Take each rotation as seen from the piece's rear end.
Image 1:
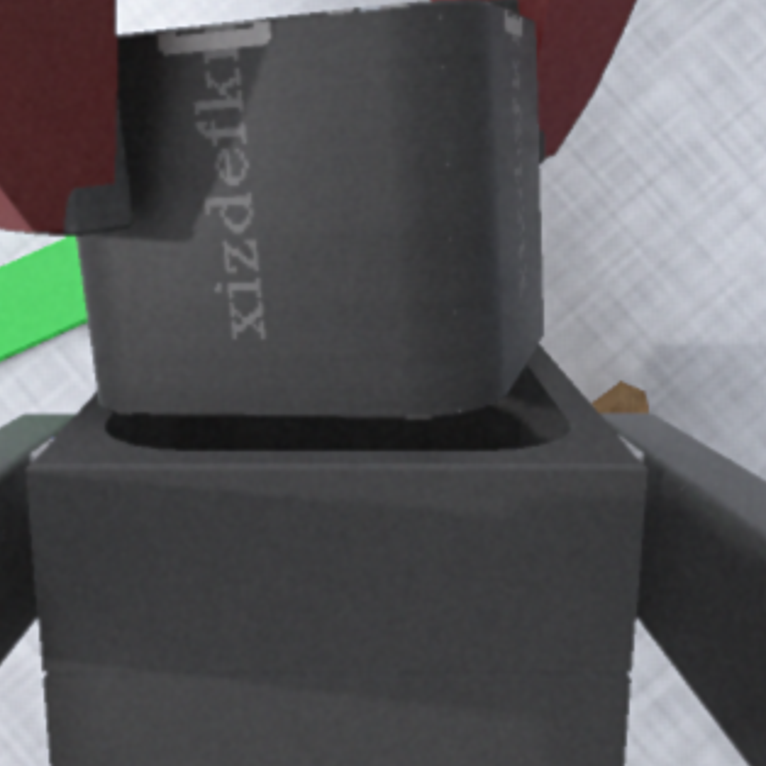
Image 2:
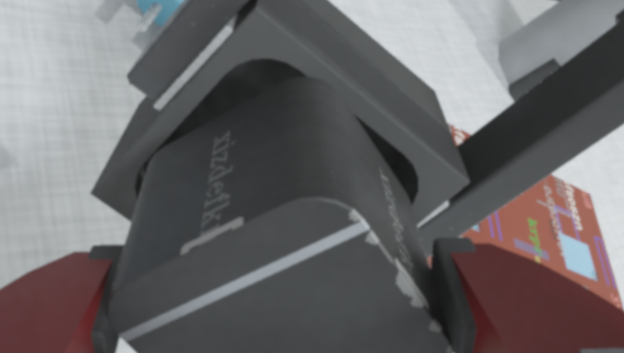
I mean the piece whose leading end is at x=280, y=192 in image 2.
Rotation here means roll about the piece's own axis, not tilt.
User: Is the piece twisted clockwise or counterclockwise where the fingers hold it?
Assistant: Counterclockwise
